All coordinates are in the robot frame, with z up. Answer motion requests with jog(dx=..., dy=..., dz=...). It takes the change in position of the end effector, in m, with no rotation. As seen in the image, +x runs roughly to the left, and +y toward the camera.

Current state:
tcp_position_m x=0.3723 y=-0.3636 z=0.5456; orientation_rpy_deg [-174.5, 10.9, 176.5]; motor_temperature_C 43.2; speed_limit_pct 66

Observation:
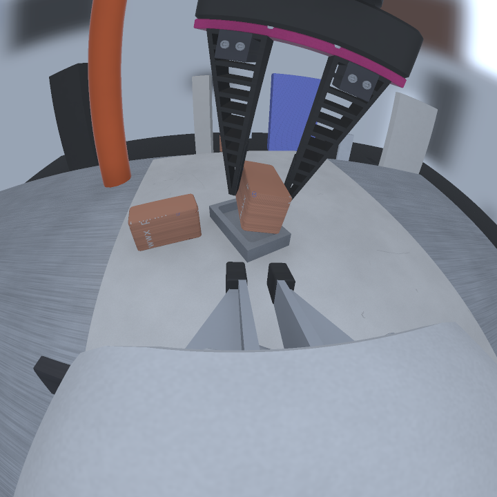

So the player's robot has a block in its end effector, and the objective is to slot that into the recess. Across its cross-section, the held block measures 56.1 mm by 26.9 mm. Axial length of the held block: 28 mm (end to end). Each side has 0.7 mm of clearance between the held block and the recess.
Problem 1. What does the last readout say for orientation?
[-174.5, 10.9, 176.5]
